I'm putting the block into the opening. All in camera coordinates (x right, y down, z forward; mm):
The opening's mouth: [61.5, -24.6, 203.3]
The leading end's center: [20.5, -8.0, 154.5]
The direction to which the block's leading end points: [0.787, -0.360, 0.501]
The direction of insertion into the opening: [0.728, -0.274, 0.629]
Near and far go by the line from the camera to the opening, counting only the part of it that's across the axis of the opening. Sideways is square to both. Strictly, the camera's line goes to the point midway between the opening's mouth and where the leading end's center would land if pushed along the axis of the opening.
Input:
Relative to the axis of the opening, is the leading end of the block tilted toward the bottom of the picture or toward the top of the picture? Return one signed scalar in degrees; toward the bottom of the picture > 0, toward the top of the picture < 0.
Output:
-3
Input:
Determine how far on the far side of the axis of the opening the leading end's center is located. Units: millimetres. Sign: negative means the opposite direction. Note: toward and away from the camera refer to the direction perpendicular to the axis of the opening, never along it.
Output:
-10
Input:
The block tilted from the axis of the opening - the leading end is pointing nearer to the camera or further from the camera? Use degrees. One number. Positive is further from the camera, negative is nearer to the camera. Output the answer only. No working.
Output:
-9
